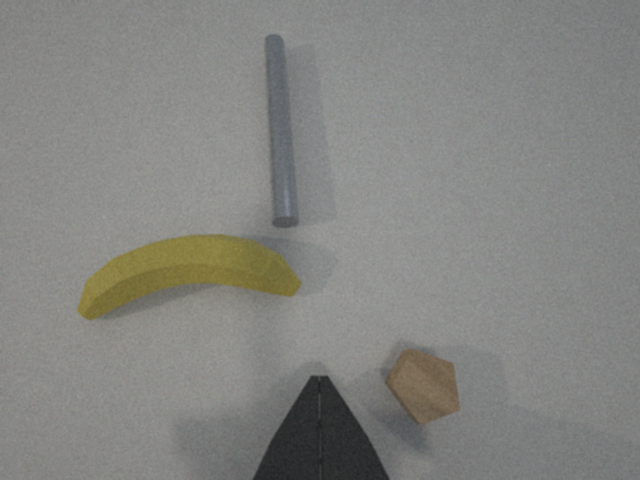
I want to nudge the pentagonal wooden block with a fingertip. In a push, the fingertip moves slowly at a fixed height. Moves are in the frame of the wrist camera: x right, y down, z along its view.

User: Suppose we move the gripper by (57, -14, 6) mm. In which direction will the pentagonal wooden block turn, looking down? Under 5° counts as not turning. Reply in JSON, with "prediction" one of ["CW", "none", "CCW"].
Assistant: {"prediction": "CW"}

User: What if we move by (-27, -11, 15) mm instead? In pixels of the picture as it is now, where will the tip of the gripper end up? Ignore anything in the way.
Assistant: (270, 350)

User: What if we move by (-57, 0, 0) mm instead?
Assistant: (206, 383)
